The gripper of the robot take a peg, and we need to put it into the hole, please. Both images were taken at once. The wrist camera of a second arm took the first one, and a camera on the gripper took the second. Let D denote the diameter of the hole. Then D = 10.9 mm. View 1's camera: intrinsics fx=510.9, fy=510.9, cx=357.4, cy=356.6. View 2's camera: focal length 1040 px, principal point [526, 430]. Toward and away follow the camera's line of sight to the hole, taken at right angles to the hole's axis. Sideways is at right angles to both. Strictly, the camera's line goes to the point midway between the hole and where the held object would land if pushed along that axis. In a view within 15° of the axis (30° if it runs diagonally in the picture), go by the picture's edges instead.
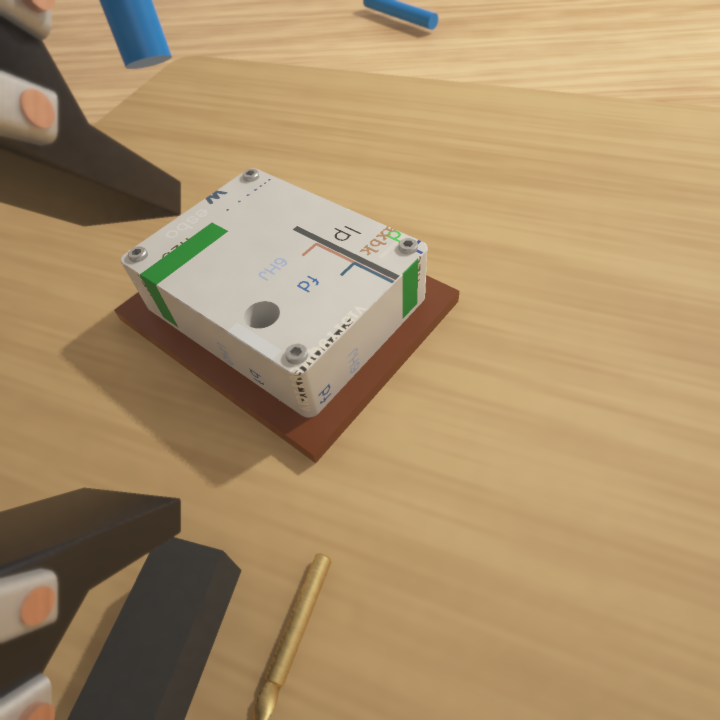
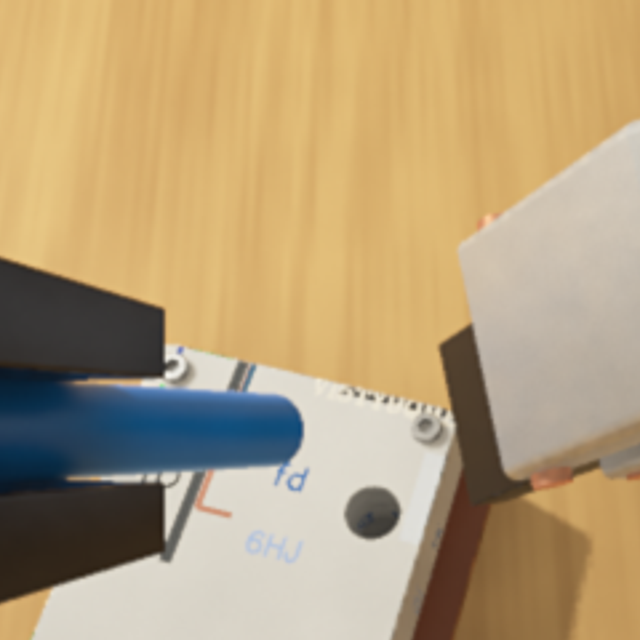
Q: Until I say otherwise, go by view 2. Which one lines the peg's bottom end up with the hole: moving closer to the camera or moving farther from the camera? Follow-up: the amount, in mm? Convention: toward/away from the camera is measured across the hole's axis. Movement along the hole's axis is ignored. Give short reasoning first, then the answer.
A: View 2: leading end at [272, 430], hole at [372, 512]
View 1: leading end at [149, 62], hole at [261, 314]
Let g be the gap along the axis, d the offset away from view 2's camera, and s the offset to the right in view 2
s ≈ -7.9 mm
In view 2 it looks 14.8 mm out along the axis: 0.33 g + 0.94 d + 0.06 s = 14.8
In view 1 it looks 54.4 mm out along the axis: 0.7 g - 0.19 d - 0.69 s = 54.4
Solving: g = 67.9 mm, d = -7.6 mm
Answer: Farther, 7.6 mm
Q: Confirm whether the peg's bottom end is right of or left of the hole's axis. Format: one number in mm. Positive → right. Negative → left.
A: -7.9
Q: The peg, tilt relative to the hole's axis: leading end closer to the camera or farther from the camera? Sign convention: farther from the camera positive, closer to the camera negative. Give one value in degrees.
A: 10
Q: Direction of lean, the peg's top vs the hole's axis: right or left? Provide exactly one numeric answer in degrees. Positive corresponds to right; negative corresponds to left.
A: -28
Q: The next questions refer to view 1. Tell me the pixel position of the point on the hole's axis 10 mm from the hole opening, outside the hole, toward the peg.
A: [254, 290]
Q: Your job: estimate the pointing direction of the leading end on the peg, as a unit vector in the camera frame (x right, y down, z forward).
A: [0.25, 0.88, 0.41]
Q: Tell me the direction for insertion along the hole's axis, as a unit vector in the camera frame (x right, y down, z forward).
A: [0.07, 0.60, 0.80]
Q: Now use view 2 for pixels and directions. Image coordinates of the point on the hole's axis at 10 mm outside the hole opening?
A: [365, 496]
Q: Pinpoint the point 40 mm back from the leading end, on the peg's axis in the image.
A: [25, 430]
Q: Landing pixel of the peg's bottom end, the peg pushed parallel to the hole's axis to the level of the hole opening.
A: [352, 567]
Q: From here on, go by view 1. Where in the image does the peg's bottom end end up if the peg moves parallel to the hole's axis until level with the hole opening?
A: [237, 298]
